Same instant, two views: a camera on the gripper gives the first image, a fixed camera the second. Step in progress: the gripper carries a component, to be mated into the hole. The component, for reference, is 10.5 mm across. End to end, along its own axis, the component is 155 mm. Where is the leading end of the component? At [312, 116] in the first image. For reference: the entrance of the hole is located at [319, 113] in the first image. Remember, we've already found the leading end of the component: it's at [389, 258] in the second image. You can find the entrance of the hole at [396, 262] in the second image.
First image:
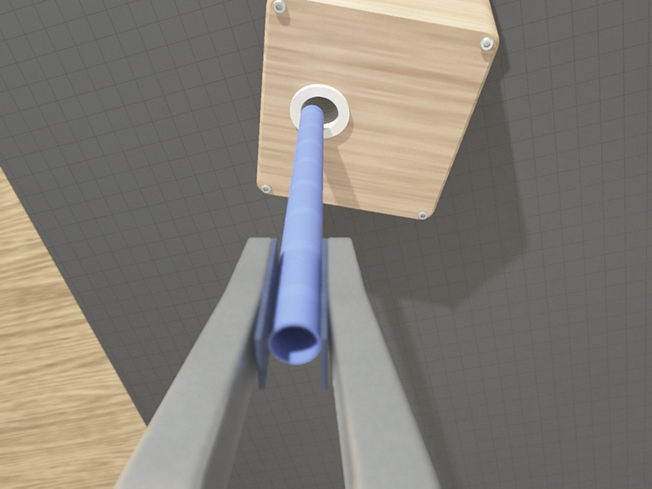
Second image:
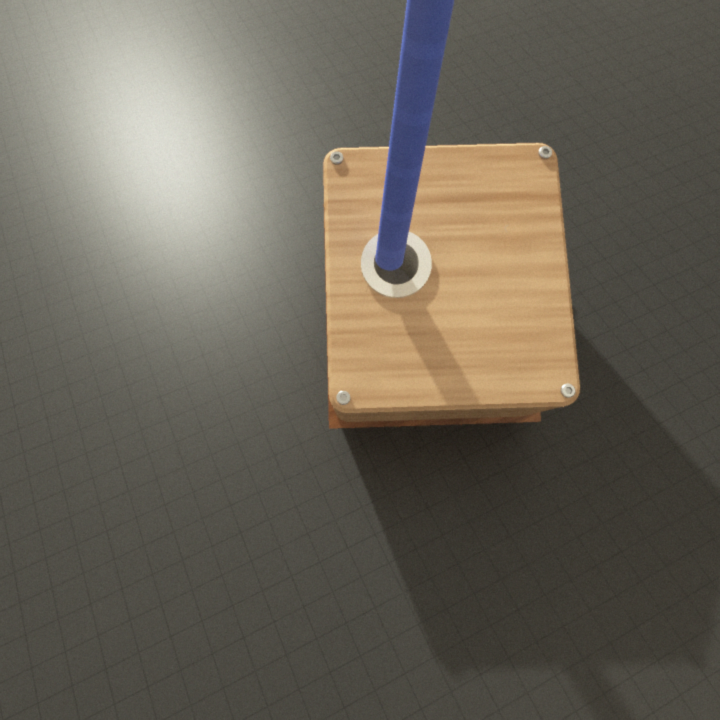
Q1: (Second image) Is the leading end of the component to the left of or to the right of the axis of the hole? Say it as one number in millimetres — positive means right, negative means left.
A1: -2.9
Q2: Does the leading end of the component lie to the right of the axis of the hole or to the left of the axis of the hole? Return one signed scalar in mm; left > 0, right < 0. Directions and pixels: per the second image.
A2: 2.9
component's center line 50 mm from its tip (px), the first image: [309, 156]
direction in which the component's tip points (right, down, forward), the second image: [-0.05, 0.46, 0.89]
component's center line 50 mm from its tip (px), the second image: [405, 154]
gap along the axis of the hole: 3.8 mm
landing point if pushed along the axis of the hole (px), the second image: [388, 262]
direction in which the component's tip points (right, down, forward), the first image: [0.00, -0.49, 0.87]
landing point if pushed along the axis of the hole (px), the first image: [313, 112]
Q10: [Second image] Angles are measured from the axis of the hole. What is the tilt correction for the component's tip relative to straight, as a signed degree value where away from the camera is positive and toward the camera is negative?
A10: +18°
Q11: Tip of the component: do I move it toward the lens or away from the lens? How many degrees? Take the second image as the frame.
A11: Away from the lens, 18°
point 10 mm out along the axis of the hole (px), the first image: [317, 126]
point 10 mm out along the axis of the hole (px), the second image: [398, 253]
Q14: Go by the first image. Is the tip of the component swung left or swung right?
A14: It's swung left.
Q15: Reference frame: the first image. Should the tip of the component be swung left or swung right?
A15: It should be swung right.
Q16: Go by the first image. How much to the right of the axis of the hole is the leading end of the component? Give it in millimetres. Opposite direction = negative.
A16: -2.9
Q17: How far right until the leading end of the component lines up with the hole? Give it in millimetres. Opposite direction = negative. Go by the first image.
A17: 2.9
